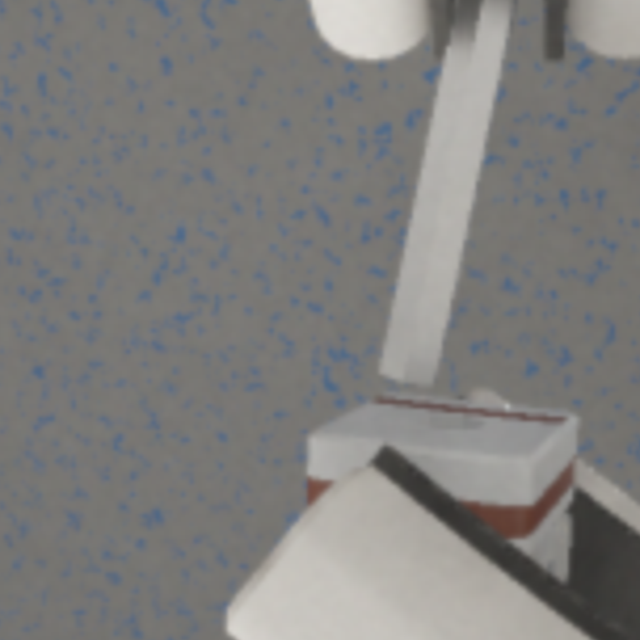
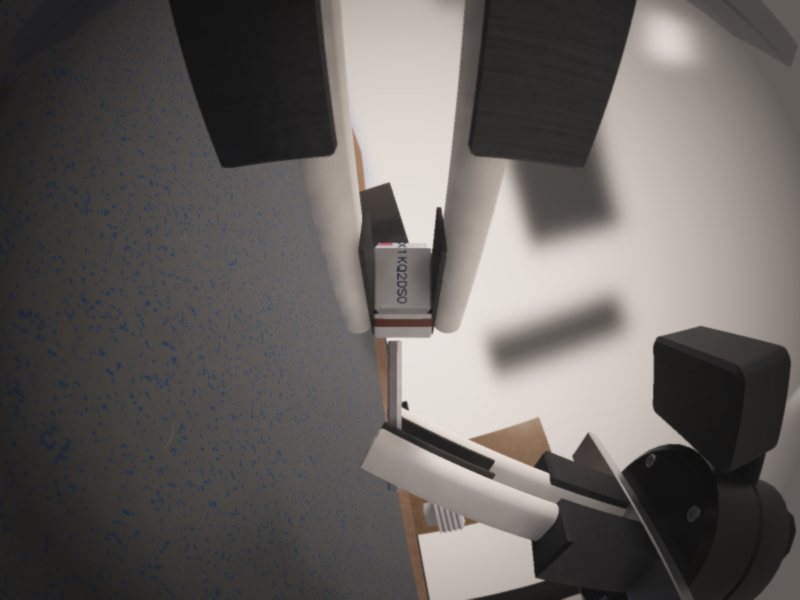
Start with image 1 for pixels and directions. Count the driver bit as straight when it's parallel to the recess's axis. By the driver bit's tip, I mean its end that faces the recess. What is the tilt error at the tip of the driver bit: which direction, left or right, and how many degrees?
Left, 9°
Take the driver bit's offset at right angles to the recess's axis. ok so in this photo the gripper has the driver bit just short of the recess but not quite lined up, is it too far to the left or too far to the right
too far to the left
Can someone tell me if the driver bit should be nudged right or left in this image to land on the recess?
It should be nudged right.
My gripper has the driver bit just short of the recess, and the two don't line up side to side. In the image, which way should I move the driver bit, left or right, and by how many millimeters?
Right, 2.9 mm
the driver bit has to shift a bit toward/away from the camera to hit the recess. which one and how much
toward, 3.3 mm
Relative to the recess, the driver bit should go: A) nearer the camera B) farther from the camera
A
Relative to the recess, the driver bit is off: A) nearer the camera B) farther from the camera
B
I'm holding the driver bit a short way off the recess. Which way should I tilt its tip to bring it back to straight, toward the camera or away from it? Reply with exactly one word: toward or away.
toward
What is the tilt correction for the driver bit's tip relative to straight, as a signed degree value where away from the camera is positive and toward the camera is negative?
-2°
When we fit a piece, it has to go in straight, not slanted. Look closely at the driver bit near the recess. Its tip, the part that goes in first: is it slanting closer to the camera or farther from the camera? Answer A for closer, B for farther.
B
